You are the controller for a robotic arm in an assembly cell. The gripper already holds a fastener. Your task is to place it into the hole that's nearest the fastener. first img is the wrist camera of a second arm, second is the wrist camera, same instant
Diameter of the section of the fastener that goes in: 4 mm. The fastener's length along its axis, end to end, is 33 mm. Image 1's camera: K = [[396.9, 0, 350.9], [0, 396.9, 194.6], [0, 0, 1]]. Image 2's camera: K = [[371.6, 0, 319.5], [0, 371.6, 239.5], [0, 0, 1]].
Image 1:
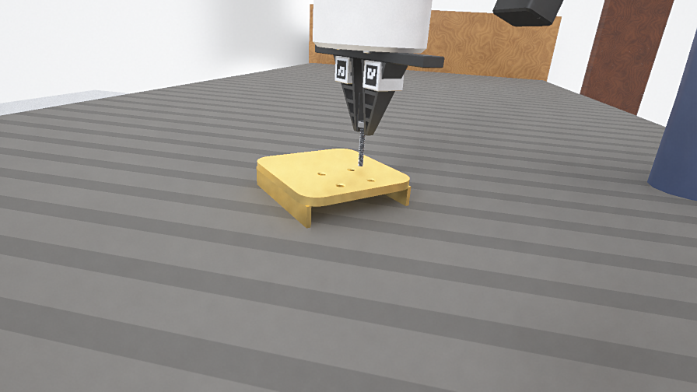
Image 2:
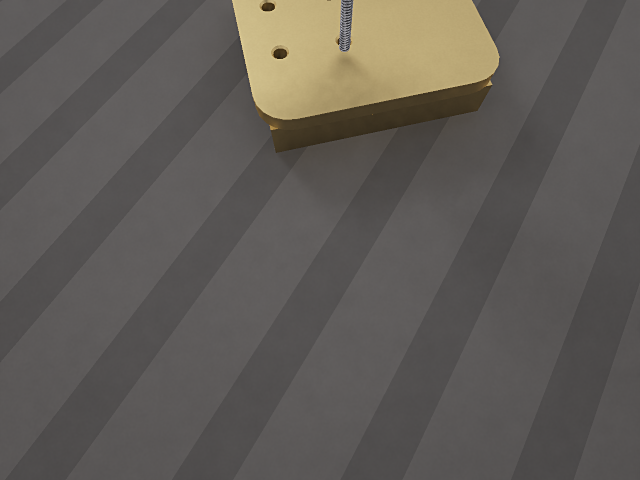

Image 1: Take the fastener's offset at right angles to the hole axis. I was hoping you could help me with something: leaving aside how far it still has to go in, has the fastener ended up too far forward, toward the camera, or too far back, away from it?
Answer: back
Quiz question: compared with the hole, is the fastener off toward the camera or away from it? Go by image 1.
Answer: Away from it
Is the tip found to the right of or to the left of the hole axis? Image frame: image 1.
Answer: Right
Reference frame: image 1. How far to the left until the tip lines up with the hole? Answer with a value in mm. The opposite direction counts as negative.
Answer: 6.3
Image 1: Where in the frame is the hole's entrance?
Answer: [351, 169]
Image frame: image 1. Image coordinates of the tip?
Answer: [360, 165]
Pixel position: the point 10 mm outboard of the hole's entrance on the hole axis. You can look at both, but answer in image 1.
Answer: [352, 156]
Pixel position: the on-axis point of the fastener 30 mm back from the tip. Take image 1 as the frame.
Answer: [363, 124]
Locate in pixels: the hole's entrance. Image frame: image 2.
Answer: [344, 39]
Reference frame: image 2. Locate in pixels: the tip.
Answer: [344, 48]
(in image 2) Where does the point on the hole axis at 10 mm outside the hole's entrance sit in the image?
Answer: [345, 15]
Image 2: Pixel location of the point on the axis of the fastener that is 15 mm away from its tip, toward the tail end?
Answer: [346, 9]
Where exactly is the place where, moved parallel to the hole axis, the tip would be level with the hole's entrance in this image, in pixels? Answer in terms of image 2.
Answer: [344, 53]
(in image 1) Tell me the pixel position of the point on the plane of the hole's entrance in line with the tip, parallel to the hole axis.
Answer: [360, 169]
